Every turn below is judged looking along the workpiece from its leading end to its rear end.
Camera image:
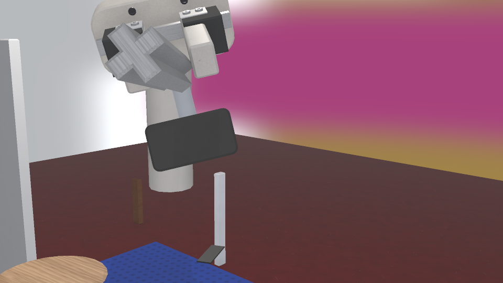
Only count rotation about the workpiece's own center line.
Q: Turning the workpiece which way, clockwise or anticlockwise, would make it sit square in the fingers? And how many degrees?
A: 25.0 degrees clockwise
